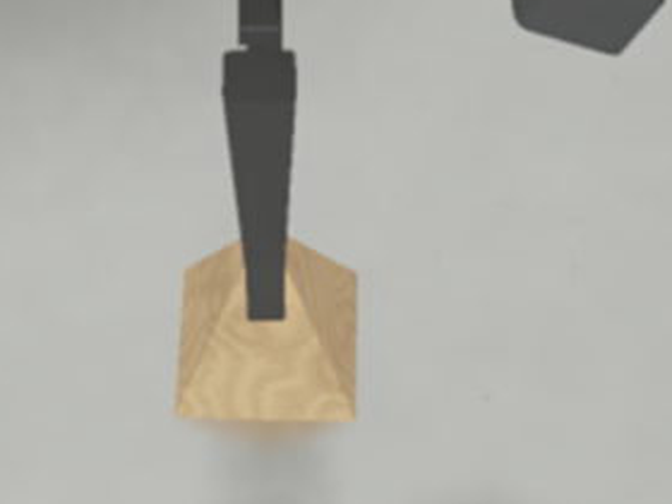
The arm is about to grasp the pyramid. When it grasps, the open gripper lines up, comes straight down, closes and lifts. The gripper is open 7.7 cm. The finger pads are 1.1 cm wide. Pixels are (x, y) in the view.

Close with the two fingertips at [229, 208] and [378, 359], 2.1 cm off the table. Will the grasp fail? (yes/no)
yes
